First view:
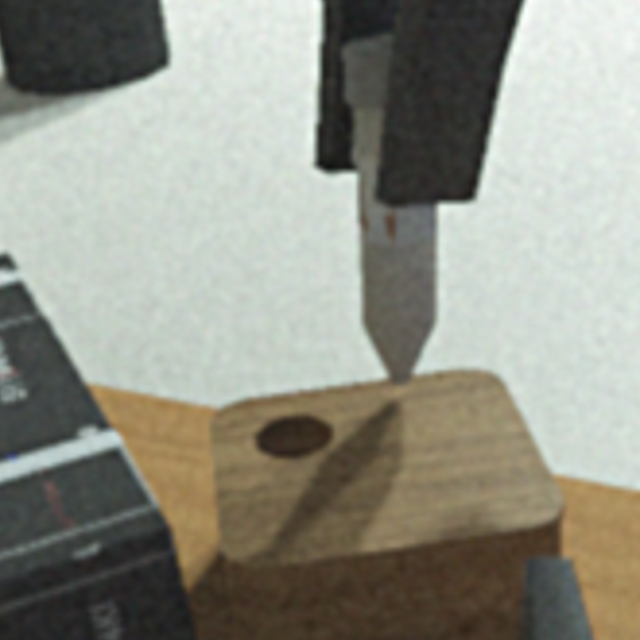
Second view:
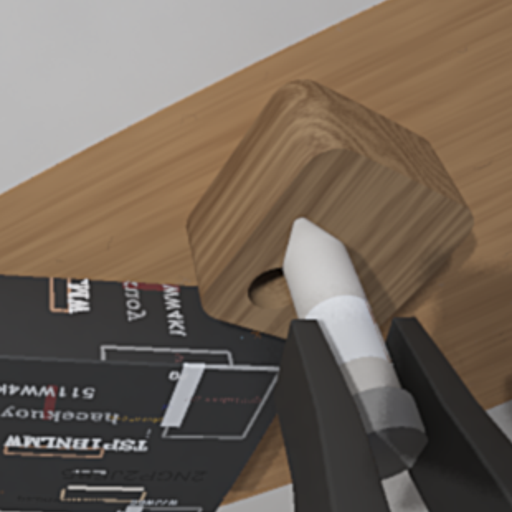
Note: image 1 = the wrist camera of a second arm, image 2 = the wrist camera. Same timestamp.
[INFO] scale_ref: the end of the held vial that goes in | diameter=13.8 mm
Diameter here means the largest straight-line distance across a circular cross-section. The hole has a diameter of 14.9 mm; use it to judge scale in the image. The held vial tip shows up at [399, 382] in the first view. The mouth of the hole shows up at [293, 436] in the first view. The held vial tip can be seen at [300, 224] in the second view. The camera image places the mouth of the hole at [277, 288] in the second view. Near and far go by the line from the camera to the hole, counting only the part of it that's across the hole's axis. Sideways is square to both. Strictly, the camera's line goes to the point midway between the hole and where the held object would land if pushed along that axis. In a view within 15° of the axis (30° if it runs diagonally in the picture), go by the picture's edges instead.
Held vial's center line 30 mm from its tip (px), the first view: [398, 227]
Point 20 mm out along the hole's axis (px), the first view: [281, 338]
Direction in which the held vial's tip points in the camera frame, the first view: [0.04, 0.83, 0.56]
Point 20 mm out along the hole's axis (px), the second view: [295, 353]
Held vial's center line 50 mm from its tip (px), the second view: [366, 408]
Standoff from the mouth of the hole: 2.7 mm
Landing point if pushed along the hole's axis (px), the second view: [297, 216]
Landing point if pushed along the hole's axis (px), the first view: [400, 394]
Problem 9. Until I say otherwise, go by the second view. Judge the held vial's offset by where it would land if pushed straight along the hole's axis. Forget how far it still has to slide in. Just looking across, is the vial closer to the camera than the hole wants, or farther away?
closer
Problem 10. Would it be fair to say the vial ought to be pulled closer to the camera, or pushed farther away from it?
pushed
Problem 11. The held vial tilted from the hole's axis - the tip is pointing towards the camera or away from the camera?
Away
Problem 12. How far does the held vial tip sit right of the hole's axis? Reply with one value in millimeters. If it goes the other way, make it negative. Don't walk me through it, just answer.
9.9
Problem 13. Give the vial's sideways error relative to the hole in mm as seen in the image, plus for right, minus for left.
+9.9 mm
